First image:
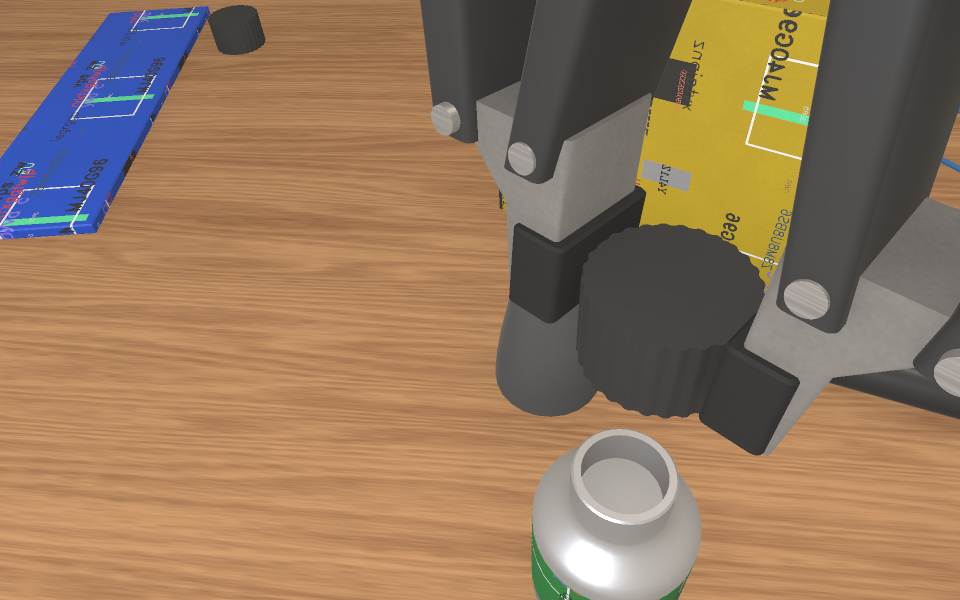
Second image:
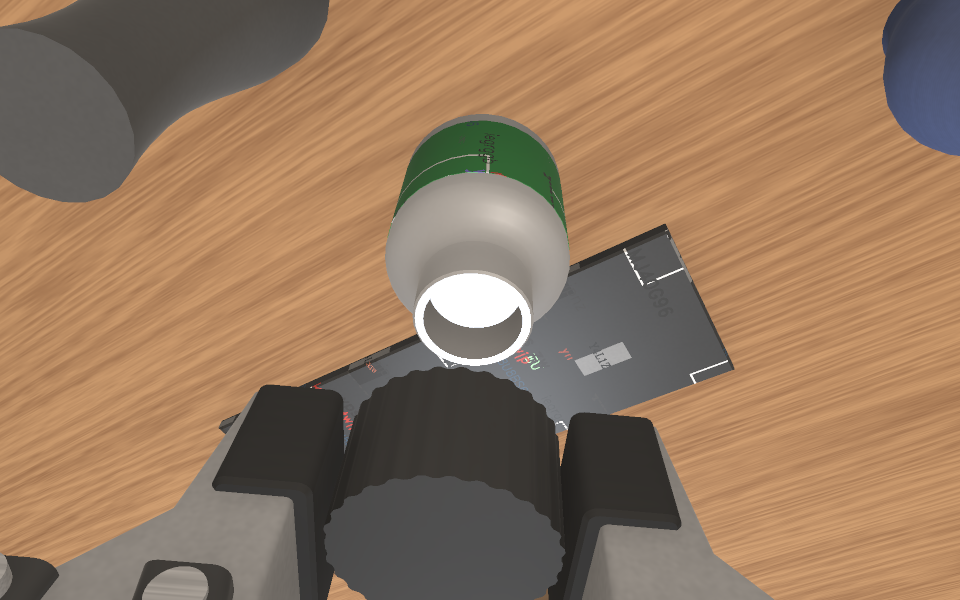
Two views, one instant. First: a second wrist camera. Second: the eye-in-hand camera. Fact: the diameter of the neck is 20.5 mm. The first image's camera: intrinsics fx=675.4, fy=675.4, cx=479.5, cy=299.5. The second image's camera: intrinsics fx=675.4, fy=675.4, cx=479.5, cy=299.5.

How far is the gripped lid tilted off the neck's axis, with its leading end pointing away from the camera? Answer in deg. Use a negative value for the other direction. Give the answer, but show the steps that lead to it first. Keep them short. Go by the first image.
If it were straight, the gripped lid would be seen about 40° from end-on
It's seen about 41° from end-on
Its tail end leans 41 - 40 = 1° farther from the camera, so its leading end points closer to the camera
So: -1
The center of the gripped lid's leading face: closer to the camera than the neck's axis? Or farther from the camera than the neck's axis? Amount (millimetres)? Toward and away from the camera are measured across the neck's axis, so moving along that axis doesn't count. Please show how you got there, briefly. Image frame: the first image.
The first image: leading end at [657, 350], neck at [624, 473]
The second image: leading end at [454, 444], neck at [472, 321]
Let g be the gap along the axis, d the offset away from the first image's camera, and s the offset to the right in the first image
s ≈ 0.9 mm
In the first image it looks 20.1 mm out along the axis: 0.5 g + 0.87 d - 0.01 s = 20.1
In the second image it looks 15.6 mm out along the axis: 0.62 g - 0.72 d - 0.31 s = 15.6
Solving: g = 31.5 mm, d = 5.0 mm
So: 5.0 mm farther
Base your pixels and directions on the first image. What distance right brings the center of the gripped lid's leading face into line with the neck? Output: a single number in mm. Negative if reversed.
-0.9
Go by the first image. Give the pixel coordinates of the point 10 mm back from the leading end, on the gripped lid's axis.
[666, 308]
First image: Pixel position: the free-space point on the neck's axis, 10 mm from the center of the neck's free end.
[630, 445]
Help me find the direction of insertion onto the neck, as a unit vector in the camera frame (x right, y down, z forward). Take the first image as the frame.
[0.05, 0.68, 0.73]
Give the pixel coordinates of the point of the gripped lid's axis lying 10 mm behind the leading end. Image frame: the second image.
[447, 510]
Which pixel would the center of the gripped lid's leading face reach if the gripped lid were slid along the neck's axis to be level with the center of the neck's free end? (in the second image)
[467, 297]
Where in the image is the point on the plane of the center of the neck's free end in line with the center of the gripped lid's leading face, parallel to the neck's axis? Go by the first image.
[634, 452]
